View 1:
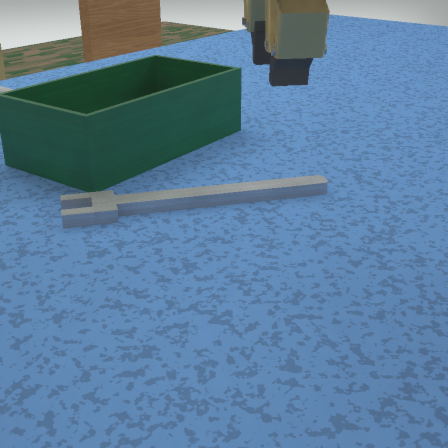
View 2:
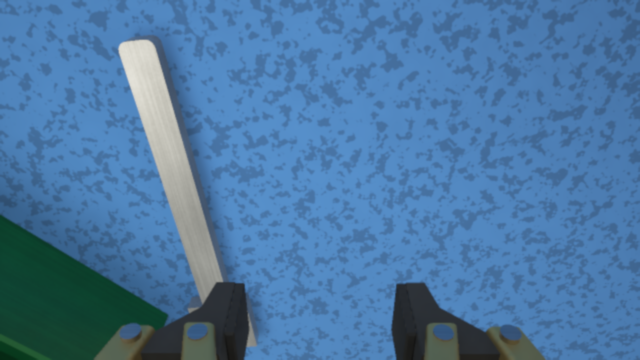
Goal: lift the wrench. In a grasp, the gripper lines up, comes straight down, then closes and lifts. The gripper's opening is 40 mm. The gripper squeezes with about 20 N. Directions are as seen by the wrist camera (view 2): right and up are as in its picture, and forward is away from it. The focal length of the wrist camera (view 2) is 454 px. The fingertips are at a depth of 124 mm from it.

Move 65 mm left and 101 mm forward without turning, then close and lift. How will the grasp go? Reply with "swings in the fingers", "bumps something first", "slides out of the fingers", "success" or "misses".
misses

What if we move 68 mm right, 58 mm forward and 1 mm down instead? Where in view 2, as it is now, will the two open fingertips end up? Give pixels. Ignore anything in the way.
(440, 268) and (539, 268)
